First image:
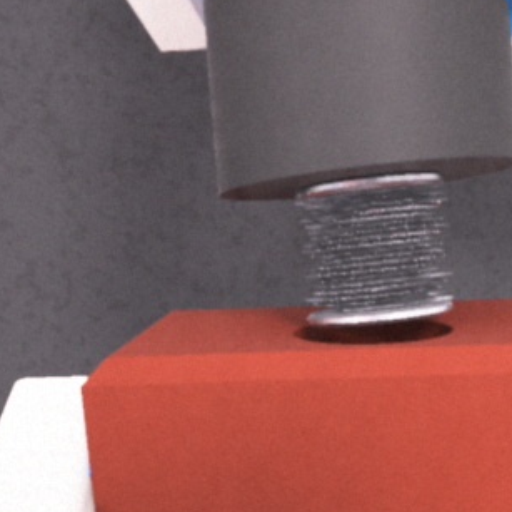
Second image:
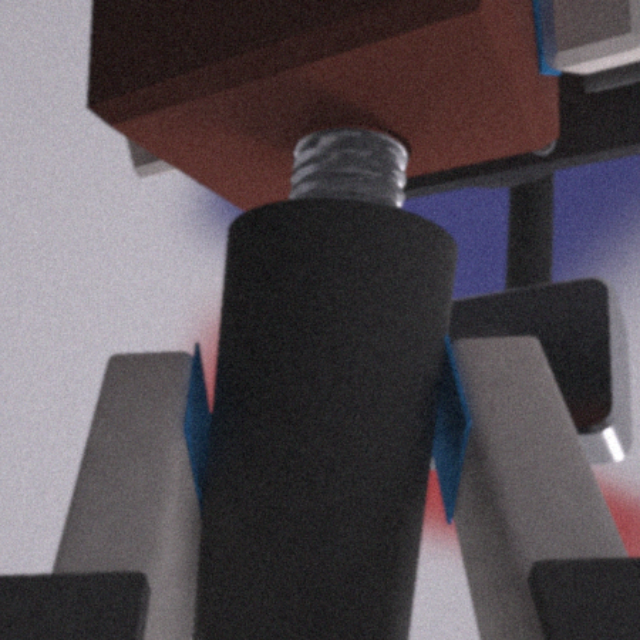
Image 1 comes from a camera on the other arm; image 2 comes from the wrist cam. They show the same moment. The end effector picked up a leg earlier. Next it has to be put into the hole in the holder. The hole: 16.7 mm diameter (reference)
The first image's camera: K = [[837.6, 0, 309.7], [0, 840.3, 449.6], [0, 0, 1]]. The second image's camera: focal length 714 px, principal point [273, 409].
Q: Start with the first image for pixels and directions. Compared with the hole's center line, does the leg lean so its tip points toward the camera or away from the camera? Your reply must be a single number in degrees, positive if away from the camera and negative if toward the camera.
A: -4

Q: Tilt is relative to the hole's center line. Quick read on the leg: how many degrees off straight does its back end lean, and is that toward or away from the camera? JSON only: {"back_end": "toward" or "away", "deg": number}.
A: {"back_end": "away", "deg": 4}

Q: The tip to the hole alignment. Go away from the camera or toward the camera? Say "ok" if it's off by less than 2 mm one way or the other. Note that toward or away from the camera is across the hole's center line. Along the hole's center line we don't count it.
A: toward

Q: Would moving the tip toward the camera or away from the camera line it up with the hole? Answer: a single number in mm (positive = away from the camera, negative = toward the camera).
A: -3
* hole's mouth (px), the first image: [372, 330]
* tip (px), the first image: [380, 318]
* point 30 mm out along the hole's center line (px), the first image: [366, 11]
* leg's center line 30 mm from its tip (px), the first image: [354, 13]
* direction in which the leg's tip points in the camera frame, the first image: [0.10, 0.97, 0.22]
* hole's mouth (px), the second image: [352, 154]
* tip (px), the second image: [351, 151]
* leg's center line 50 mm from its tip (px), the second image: [312, 514]
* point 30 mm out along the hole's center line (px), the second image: [350, 362]
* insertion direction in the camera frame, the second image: [0.02, -0.99, 0.11]
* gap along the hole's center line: 1 mm
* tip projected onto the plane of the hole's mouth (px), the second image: [351, 145]
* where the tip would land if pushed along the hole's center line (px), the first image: [380, 326]

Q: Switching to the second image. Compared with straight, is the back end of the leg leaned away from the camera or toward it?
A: Toward the camera

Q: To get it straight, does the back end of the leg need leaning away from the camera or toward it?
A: Away from the camera
